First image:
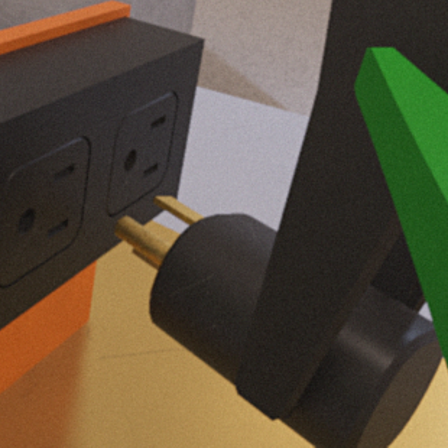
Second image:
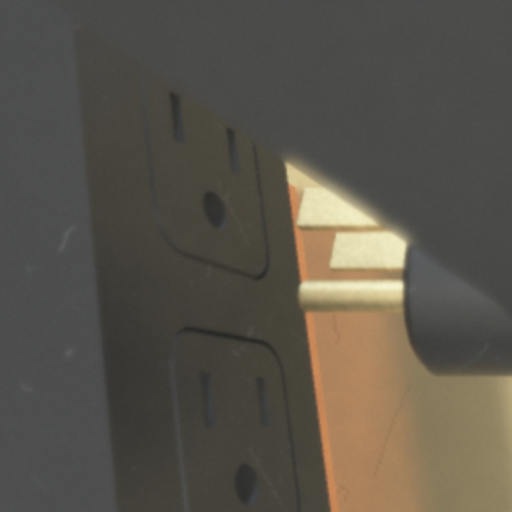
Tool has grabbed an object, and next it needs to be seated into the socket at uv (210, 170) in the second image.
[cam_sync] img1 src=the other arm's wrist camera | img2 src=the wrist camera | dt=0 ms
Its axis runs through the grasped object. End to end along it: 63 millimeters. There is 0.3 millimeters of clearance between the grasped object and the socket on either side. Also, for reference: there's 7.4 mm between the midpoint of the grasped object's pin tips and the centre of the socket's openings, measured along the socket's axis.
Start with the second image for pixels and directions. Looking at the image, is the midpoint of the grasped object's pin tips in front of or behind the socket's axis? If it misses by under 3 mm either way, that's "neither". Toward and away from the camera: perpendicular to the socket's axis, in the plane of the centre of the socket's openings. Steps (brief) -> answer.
The second image: tip at (310, 261), socket at (210, 170)
The first image: tip at (136, 224), socket at (143, 153)
Let g be the gap along the axis, d the offset away from the second image's camera, and s the offset downward in the second image
s ≈ 15.4 mm
In the second image it looks 8.7 mm out along the axis: 0.89 g + 0.46 d - 0.03 s = 8.7
In the first image it looks 15.3 mm across the axis (down is positive): 0.67 d + 0.75 s = 15.3
Solving: g = 7.4 mm, d = 5.6 mm
Answer: Behind
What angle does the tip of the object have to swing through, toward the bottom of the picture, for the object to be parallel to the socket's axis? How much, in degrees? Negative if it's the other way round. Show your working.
Tip at (310, 261)
10 mm back along its center line: (377, 261)
If it were straight, that would be at (375, 247)
The difference has a component of 13.4 px toward the bottom of the picture
At about 6.75 px/mm, that's 13.4 / 6.75 = 2.0 mm
Its back end leans asin(2.0 / 10) = 12° that way, so its tip points toward the top of the picture
Answer: 12
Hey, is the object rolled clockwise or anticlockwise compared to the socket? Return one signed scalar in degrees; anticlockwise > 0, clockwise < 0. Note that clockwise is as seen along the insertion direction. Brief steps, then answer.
Across its tip, its midline runs from (300, 310) to (320, 214)
Matched to the socket, that would run from (307, 315) to (314, 208)
So it's rolled about 17° clockwise
Answer: -17
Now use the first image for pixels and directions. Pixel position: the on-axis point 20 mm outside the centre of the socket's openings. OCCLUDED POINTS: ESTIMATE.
(220, 182)
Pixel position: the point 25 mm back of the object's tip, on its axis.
(226, 284)
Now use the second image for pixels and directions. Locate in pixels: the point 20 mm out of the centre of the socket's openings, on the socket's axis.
(350, 140)
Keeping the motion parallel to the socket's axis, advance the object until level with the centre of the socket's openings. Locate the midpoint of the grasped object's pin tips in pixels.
(263, 270)
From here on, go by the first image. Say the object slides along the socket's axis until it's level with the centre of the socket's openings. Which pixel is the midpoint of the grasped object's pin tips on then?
(109, 212)
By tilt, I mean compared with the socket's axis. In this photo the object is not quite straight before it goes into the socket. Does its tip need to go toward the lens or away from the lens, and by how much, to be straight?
Toward the lens, 8°
